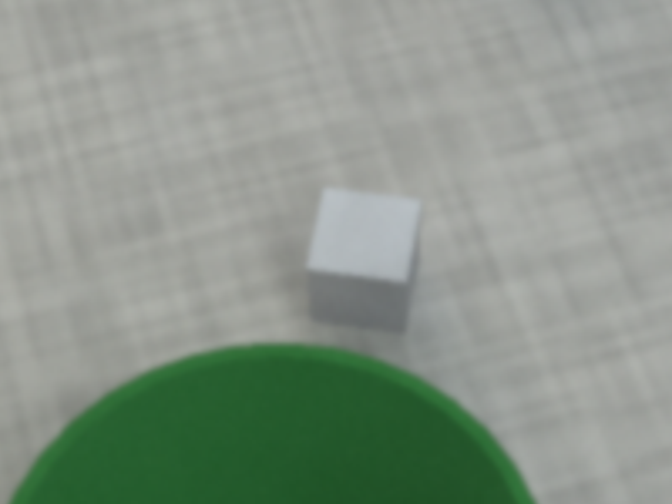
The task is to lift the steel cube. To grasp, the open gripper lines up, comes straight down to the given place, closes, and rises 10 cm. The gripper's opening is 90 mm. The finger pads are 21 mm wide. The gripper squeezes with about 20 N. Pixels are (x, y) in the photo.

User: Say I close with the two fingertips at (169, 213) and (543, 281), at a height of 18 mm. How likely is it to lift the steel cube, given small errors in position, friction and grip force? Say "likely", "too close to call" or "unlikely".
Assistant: likely
